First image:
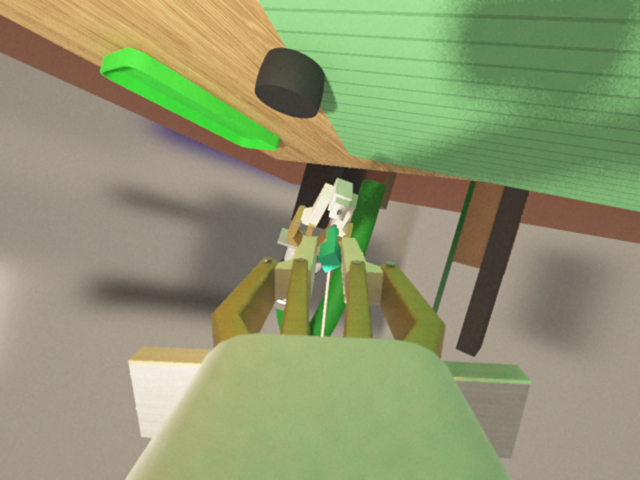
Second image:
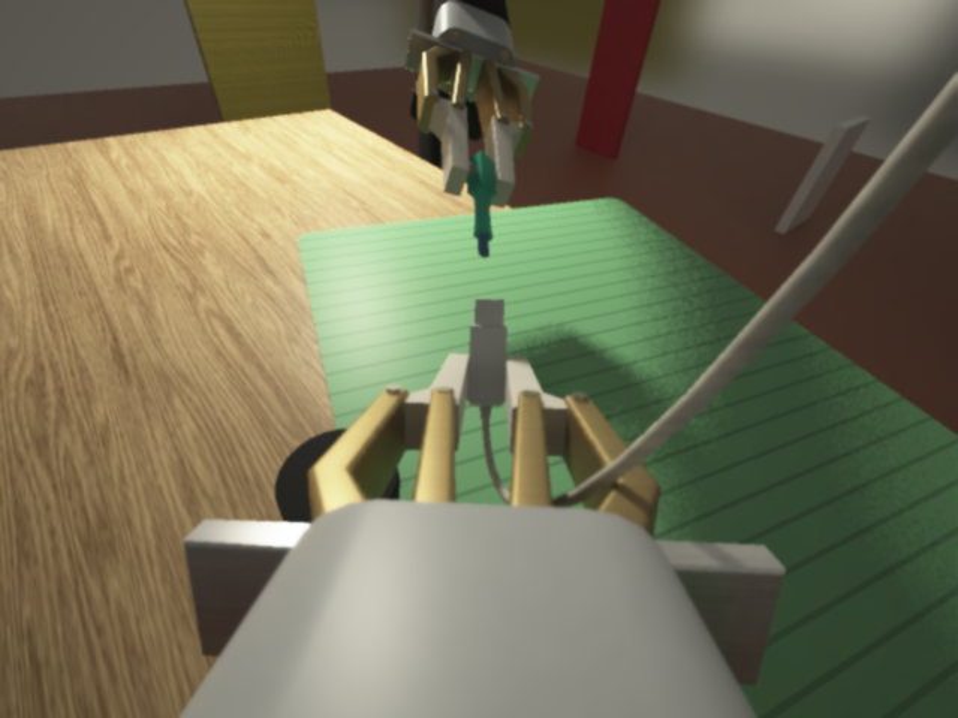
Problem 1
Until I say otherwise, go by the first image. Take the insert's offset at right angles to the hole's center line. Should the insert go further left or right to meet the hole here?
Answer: right
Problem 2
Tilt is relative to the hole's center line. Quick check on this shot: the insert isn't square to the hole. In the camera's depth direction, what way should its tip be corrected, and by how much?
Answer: Toward the camera, 13.8°
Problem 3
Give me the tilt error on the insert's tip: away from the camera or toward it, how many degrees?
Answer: Away from the camera, 13.8°
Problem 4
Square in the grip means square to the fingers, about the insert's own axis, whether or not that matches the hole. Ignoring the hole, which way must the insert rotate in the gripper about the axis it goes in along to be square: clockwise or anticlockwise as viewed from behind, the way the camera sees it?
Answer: clockwise
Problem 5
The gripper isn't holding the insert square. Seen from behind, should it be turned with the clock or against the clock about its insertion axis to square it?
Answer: It should be turned with the clock.
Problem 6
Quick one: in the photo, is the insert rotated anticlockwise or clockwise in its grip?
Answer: It's rotated anticlockwise in its grip.
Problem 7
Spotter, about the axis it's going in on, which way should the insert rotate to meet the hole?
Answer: Counterclockwise
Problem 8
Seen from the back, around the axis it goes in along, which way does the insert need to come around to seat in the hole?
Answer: Counterclockwise
